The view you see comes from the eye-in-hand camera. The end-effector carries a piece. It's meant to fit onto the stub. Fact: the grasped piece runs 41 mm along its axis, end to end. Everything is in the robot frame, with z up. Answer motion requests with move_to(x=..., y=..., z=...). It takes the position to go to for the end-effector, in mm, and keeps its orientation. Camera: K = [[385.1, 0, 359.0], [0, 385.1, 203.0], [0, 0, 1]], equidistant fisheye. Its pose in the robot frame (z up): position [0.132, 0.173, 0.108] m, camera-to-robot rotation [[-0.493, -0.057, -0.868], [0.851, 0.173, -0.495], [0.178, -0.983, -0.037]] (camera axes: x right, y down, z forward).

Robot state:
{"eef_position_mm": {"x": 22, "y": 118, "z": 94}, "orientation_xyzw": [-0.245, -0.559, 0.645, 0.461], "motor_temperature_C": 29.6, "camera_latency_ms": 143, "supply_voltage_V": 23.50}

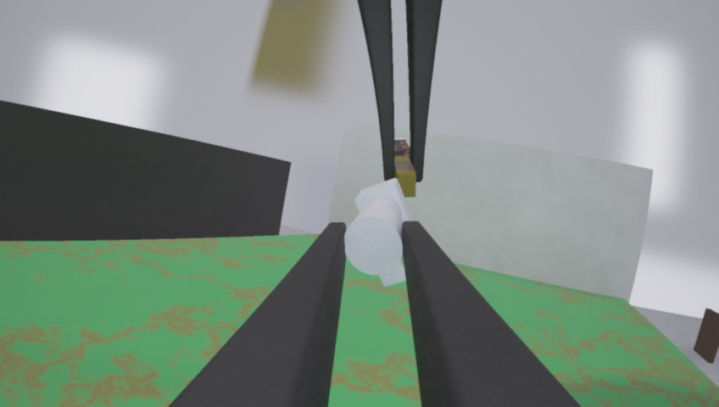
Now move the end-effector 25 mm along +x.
move_to(x=47, y=118, z=94)

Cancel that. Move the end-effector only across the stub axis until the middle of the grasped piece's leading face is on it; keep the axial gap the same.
move_to(x=18, y=127, z=98)
